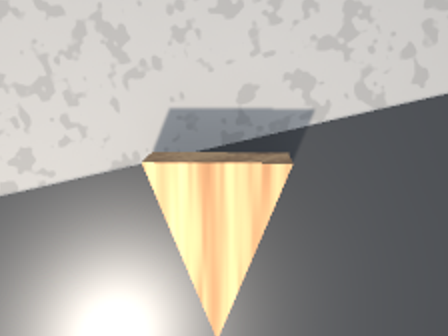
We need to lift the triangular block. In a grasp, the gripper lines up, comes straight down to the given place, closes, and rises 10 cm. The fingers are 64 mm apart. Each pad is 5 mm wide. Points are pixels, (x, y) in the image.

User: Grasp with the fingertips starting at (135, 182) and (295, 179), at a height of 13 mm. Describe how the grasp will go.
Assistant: It's held firmly, and lifts cleanly.
